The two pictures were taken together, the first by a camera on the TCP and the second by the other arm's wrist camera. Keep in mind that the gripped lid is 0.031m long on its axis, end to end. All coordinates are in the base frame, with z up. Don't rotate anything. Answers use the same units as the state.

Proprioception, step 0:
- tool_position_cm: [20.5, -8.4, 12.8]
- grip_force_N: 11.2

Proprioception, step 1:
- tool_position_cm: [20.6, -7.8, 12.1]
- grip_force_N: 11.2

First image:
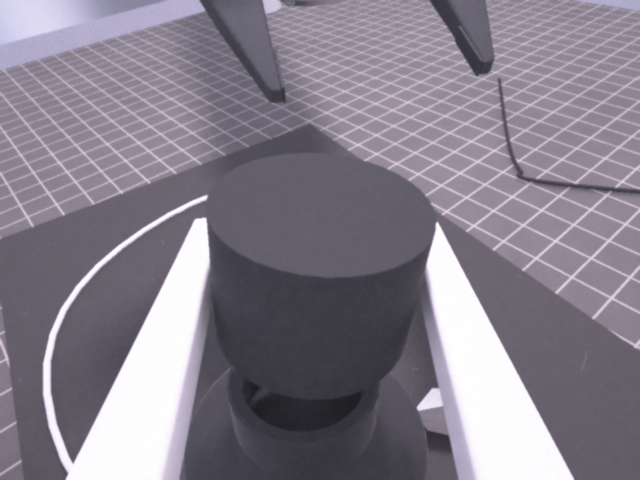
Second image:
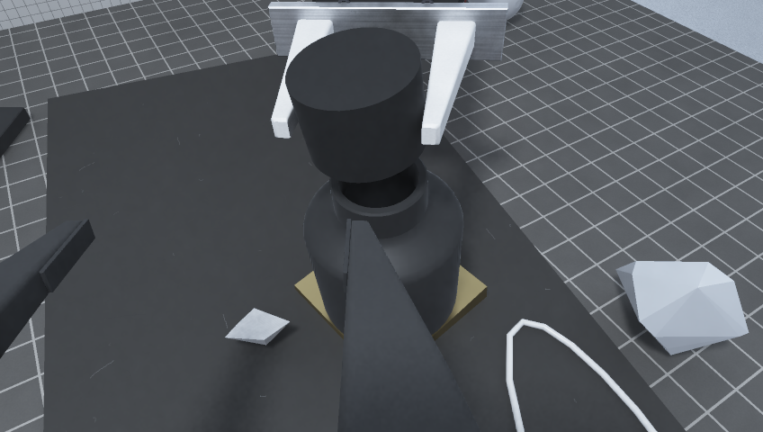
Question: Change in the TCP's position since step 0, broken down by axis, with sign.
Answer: [0.1, 0.6, -0.7]
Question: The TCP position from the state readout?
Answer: [20.6, -7.8, 12.1]
